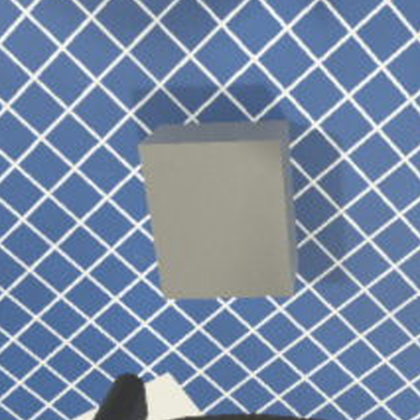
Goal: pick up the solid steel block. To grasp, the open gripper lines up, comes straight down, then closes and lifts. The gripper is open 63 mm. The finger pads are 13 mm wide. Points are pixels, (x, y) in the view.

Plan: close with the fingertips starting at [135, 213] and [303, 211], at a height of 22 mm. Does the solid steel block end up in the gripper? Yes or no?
Yes
